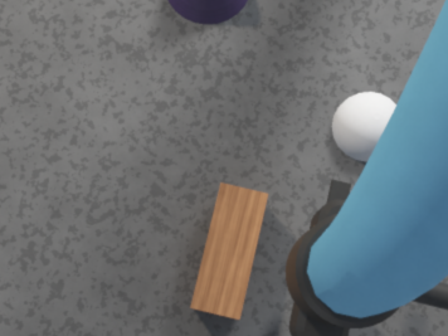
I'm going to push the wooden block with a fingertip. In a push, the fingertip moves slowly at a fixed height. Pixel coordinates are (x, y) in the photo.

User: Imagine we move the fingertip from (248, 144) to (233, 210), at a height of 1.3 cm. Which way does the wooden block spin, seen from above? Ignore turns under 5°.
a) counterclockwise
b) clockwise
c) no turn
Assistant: c
